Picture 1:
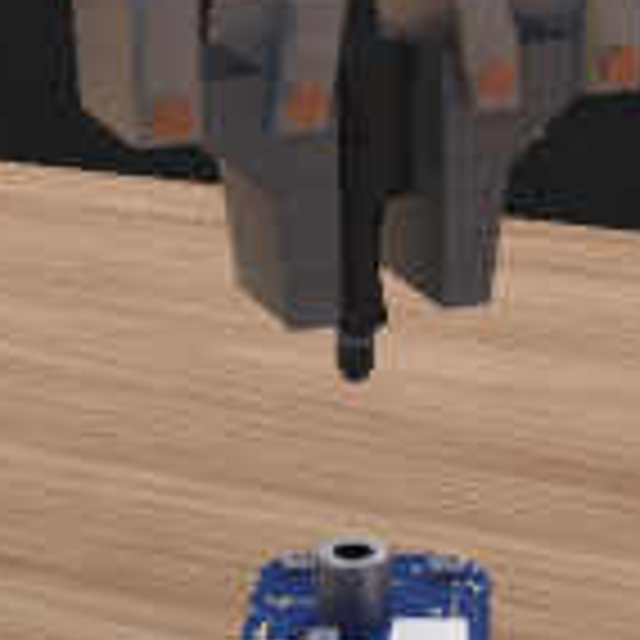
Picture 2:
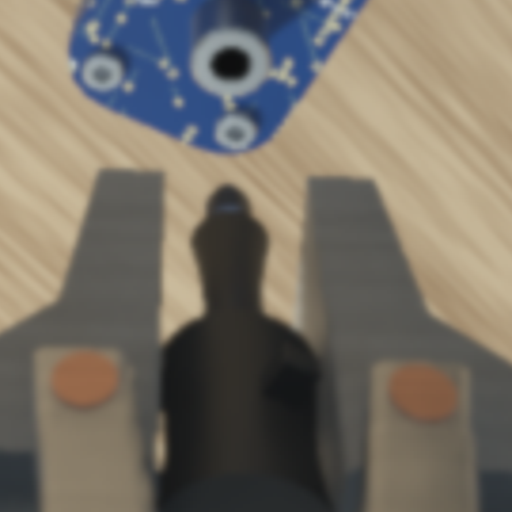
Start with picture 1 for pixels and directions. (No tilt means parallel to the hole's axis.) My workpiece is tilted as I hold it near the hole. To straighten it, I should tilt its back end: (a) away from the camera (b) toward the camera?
a

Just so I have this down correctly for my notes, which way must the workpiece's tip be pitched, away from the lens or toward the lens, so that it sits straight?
Toward

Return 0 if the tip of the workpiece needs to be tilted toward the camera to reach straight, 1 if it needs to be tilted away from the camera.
0

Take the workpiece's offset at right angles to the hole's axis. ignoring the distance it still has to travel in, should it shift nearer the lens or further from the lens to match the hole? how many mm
nearer the lens, 1 mm

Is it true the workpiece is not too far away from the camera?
No
